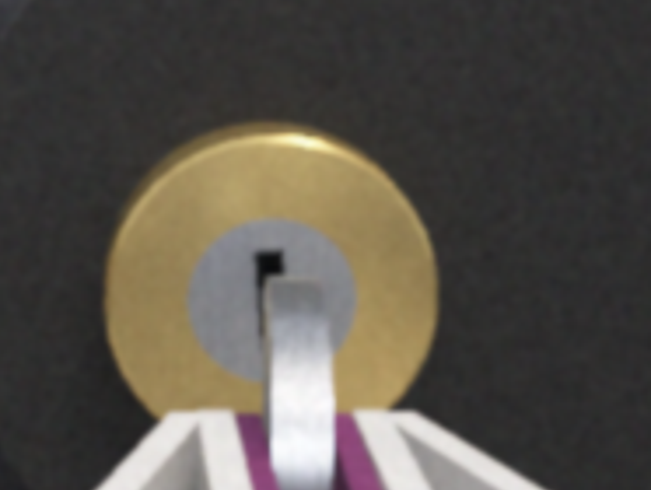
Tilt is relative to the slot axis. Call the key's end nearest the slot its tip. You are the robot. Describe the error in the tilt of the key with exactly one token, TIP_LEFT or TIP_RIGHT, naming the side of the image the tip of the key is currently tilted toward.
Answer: TIP_RIGHT
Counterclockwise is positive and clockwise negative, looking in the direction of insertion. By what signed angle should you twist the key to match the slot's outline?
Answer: +5°
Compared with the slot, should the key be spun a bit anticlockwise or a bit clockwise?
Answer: anticlockwise
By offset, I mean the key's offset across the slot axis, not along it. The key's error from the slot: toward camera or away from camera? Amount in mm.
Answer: Toward camera, 1.1 mm.
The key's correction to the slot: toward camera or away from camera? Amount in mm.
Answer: Away from camera, 1.1 mm.
